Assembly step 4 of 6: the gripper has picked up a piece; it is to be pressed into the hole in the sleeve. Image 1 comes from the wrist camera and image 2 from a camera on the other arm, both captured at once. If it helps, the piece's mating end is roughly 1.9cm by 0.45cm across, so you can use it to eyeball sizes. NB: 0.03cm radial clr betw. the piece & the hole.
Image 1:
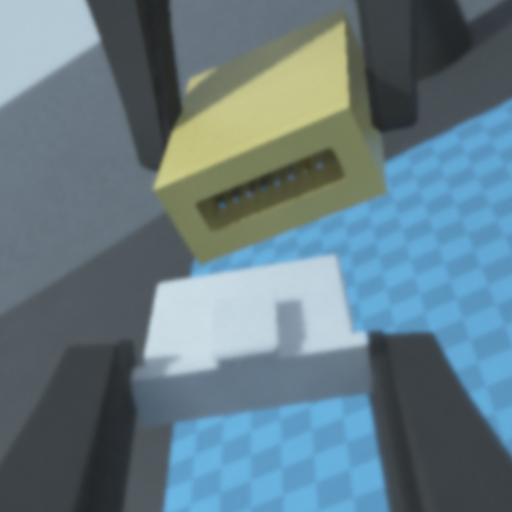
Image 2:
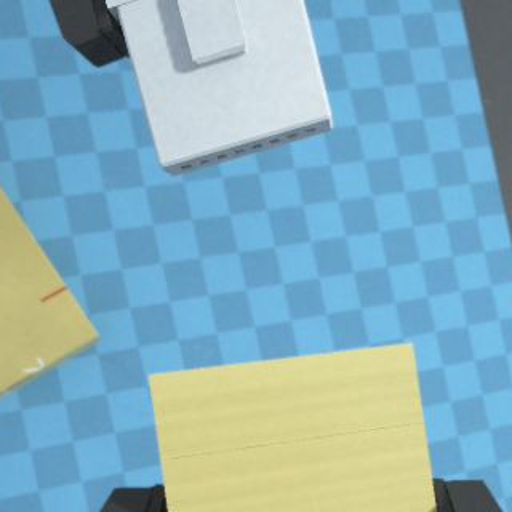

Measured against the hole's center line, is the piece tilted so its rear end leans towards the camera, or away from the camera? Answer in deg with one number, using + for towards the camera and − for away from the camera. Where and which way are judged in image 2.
6
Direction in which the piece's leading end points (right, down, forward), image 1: [-0.02, -0.49, 0.87]
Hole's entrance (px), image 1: [269, 191]
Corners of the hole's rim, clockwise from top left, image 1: [193, 203], [332, 146], [347, 179], [211, 233]
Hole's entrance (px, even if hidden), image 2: [277, 366]
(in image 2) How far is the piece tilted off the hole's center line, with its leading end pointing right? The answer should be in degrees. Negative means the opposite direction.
6
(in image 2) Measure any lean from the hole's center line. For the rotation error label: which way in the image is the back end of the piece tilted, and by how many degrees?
Left, 6°
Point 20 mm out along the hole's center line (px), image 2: [251, 187]
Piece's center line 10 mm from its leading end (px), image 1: [251, 335]
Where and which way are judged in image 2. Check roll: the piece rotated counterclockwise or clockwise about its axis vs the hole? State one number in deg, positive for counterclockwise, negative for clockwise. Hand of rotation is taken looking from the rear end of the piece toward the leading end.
-16
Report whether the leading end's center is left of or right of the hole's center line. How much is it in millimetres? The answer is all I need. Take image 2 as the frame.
0 mm
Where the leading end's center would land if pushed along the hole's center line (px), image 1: [263, 179]
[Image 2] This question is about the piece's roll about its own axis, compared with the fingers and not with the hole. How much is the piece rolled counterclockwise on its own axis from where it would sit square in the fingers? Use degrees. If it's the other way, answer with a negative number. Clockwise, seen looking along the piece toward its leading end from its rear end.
8
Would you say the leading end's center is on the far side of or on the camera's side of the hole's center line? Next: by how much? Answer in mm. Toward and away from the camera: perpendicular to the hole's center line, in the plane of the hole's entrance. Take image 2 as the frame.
2 mm to the camera's side
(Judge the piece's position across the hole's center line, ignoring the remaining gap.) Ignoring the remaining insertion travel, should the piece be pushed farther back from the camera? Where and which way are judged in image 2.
Yes.
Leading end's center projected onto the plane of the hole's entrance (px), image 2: [279, 364]
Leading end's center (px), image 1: [250, 286]
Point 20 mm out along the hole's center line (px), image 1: [260, 280]
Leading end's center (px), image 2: [248, 148]
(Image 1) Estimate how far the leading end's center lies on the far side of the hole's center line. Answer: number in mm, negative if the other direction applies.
-2
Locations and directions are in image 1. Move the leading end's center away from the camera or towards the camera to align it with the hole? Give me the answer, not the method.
Away
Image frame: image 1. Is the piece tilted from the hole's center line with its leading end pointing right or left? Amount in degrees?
4 degrees left
